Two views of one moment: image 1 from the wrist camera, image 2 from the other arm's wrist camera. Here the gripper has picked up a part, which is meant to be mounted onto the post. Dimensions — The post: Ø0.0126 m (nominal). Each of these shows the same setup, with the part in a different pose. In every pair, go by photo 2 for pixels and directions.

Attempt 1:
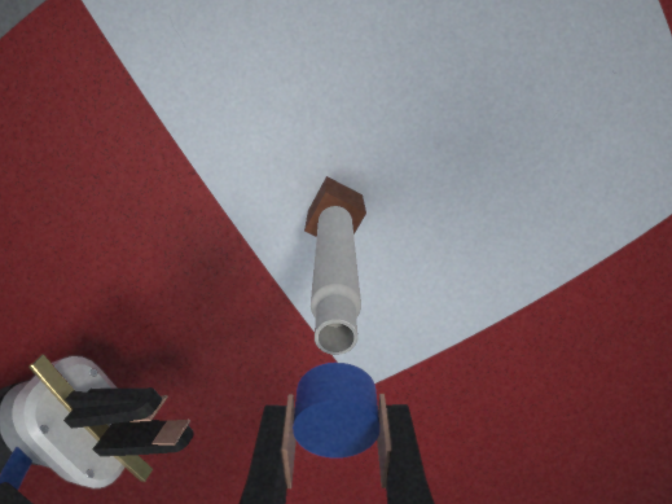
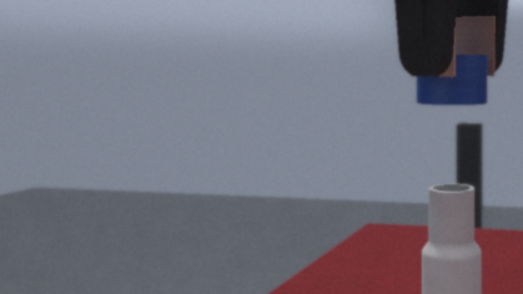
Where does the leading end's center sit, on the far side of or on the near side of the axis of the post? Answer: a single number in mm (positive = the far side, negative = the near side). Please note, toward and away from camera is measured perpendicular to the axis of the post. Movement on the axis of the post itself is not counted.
0
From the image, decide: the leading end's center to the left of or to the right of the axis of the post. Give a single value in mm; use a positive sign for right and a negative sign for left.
0
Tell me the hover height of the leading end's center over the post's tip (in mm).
23 mm

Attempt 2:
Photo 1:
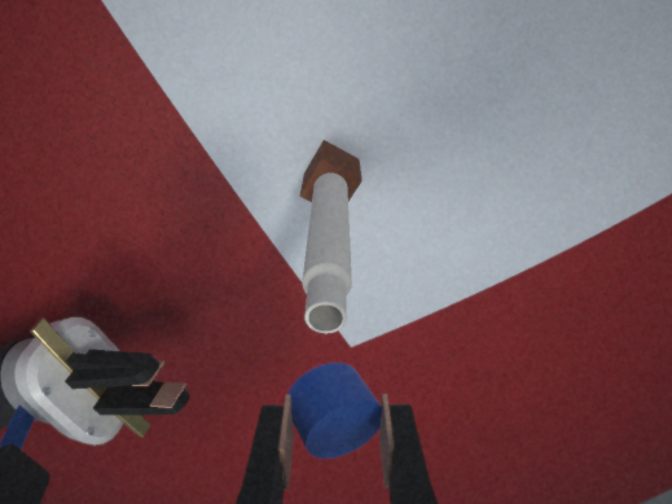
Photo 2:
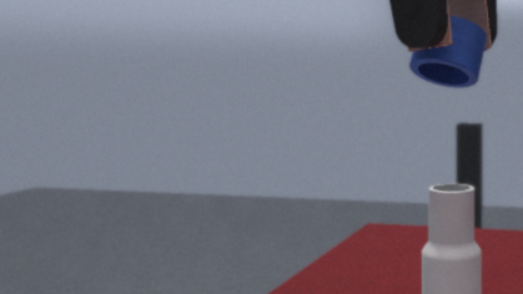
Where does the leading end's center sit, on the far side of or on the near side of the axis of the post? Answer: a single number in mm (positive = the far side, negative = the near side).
2
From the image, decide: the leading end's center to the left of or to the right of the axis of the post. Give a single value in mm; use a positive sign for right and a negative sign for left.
-2
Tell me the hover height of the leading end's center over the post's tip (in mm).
31 mm

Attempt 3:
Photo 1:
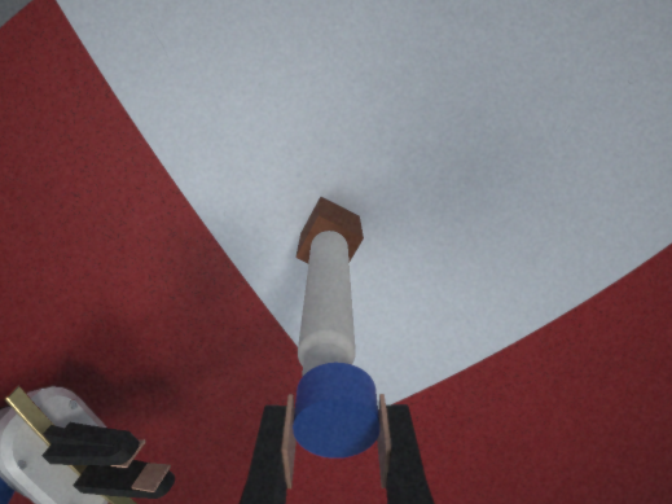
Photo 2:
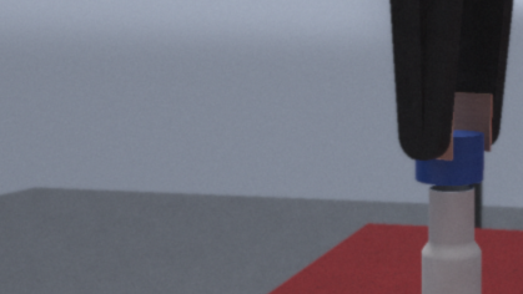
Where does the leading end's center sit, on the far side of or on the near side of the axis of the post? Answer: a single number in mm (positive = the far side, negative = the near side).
4
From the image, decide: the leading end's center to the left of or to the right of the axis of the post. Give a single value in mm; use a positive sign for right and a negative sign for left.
-1
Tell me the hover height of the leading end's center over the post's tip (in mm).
2 mm

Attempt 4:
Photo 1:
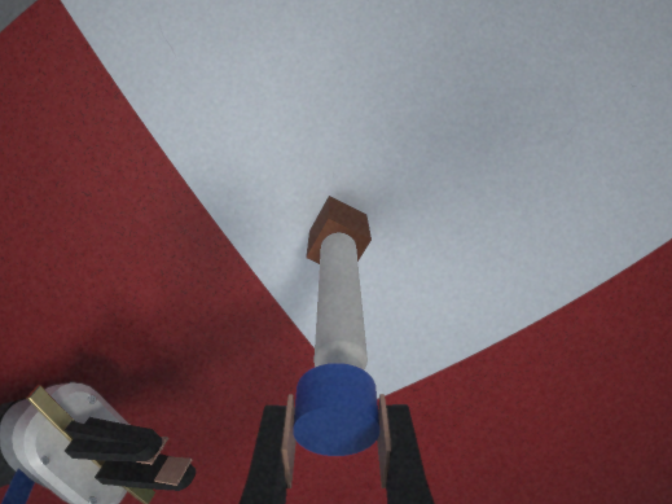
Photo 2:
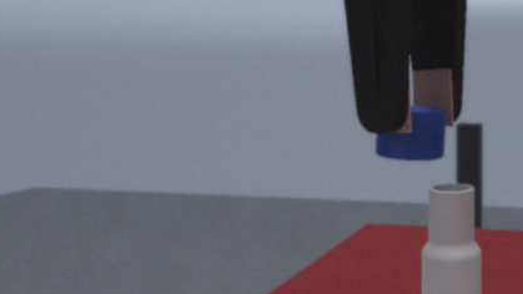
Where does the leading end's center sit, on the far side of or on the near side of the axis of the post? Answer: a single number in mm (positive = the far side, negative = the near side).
6
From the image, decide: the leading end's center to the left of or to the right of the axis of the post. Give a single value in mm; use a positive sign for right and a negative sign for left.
-12
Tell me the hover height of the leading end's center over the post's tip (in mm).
8 mm

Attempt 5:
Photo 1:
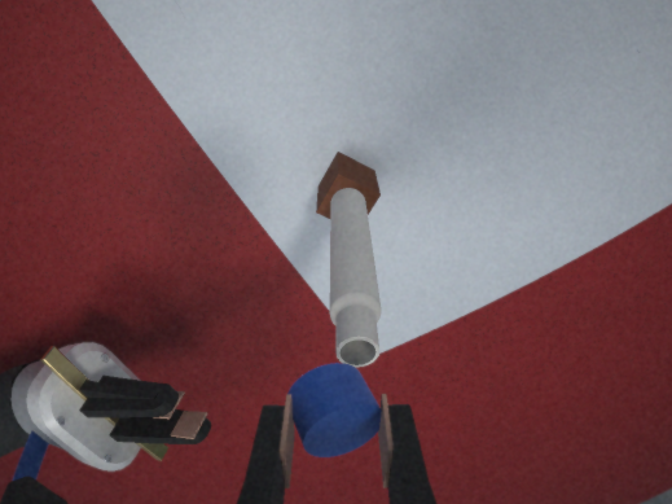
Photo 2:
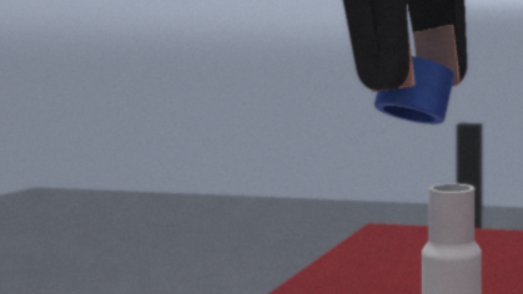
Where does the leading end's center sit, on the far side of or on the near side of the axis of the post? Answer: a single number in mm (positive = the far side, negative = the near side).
-3
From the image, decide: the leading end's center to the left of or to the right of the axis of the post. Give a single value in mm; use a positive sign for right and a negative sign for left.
-11
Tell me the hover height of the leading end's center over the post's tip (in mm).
20 mm
